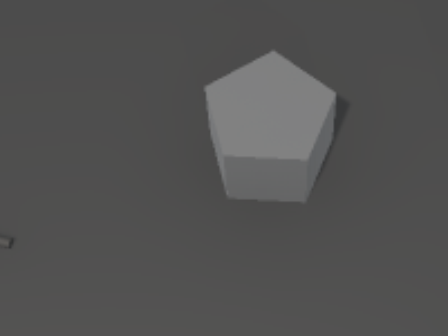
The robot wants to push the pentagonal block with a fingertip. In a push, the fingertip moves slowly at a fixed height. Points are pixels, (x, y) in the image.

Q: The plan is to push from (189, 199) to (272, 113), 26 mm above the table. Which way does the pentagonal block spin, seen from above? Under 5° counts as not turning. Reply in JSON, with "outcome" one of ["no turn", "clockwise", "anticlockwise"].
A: {"outcome": "no turn"}
